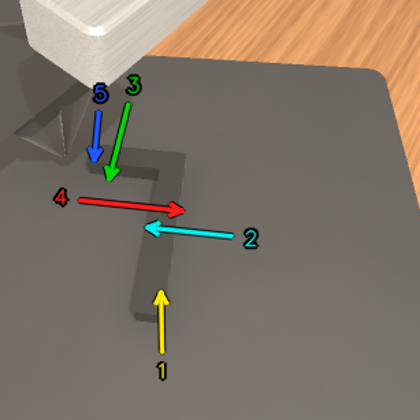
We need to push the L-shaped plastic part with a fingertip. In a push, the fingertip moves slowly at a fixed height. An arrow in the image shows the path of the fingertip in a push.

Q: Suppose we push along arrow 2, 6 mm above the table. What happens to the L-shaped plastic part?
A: It slides, and turns clockwise by about 20° (seen from above).
